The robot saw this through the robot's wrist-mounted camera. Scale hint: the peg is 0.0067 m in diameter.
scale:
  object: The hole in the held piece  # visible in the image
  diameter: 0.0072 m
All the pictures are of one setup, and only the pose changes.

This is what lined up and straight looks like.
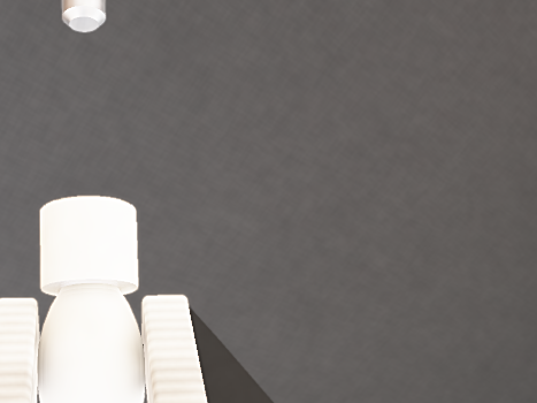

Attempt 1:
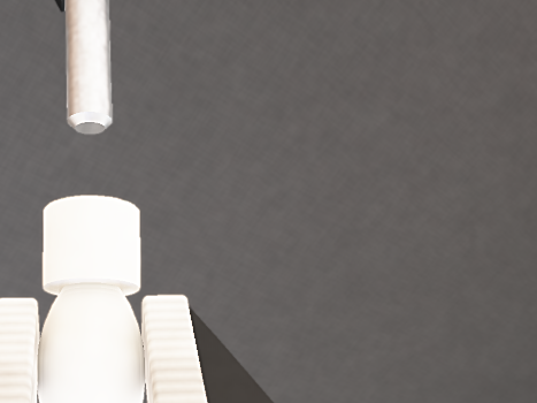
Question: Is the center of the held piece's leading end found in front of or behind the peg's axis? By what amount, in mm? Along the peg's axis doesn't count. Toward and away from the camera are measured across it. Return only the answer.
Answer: Behind, 1.7 mm

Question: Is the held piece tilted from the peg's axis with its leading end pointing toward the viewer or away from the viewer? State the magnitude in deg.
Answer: 0°
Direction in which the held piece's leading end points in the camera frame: [-0.01, -0.99, 0.16]

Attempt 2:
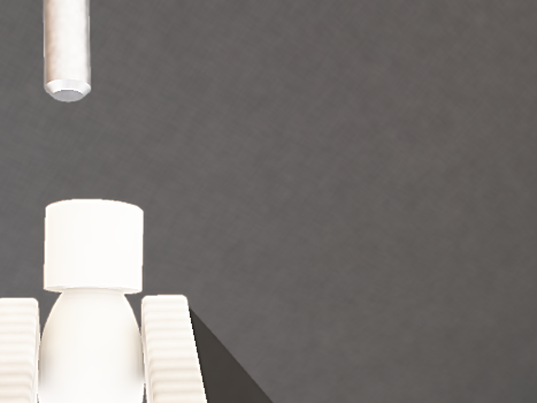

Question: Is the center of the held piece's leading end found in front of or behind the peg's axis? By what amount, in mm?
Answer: Behind, 2.3 mm

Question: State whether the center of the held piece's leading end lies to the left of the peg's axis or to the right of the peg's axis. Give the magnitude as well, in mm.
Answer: Right, 3.5 mm

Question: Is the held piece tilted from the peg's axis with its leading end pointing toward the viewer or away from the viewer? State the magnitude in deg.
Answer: Toward, 3°
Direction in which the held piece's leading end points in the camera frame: [0.02, -1.00, 0.05]

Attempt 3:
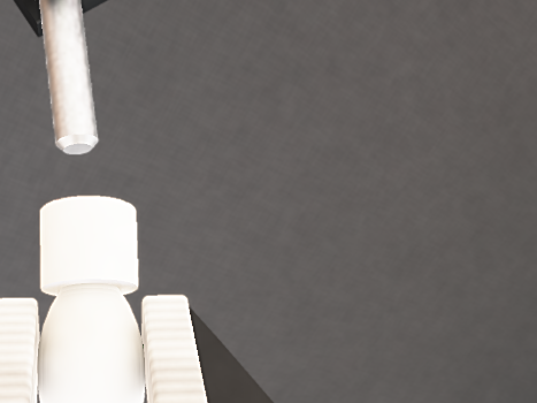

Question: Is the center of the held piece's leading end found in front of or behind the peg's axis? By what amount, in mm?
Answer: In front, 5.3 mm

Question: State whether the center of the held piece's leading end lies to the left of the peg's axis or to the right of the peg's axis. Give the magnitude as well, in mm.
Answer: Right, 0.4 mm

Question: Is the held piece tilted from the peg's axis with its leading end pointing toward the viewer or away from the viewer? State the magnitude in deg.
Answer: 0°
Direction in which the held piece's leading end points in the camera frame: [-0.04, -0.99, 0.15]

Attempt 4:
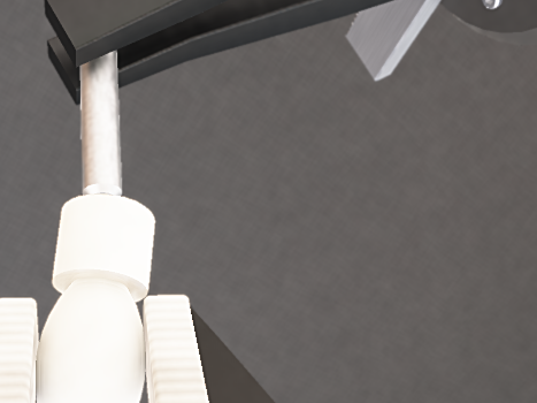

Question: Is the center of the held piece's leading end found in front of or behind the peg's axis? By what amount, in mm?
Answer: In front, 11.1 mm

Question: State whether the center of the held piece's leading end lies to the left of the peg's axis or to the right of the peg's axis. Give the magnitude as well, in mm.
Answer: Right, 0.9 mm

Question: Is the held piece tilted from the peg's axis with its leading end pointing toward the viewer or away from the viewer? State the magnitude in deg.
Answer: Away, 1°
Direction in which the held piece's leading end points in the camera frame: [0.08, -0.94, 0.32]

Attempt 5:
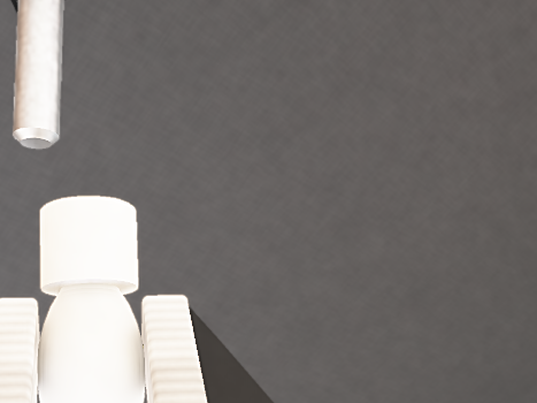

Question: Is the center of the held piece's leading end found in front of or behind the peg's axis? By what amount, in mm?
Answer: Behind, 3.0 mm

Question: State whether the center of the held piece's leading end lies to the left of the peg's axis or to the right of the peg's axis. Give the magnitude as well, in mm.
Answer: Right, 7.9 mm

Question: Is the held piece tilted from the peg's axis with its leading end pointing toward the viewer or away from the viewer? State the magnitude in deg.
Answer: Away, 1°
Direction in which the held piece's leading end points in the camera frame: [-0.04, -0.99, 0.15]

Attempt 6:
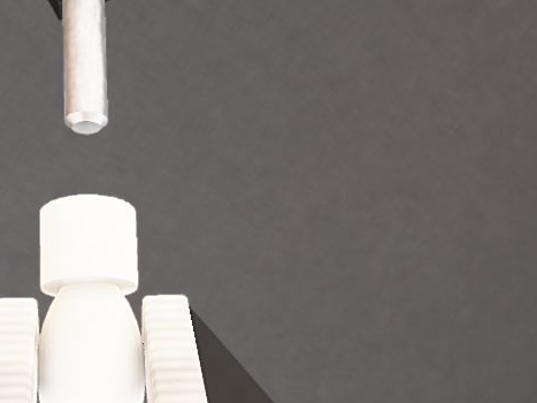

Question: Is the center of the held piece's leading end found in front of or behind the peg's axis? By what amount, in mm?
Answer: In front, 1.7 mm

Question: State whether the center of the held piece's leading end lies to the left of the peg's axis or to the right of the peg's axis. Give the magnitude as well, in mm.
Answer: 0.0 mm

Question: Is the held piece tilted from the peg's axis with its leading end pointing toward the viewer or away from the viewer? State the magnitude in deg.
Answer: 0°
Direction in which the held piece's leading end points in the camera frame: [-0.04, -0.98, 0.20]

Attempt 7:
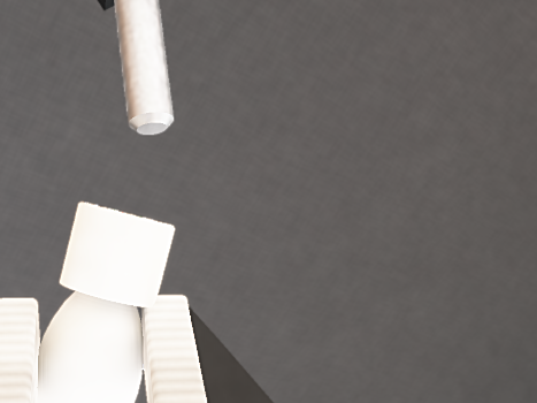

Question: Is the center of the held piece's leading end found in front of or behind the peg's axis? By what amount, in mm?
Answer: In front, 0.7 mm

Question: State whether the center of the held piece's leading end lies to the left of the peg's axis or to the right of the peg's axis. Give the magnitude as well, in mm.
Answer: Left, 4.9 mm

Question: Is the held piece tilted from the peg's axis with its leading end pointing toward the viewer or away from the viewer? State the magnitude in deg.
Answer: Toward, 16°
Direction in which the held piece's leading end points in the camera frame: [0.25, -0.96, -0.13]
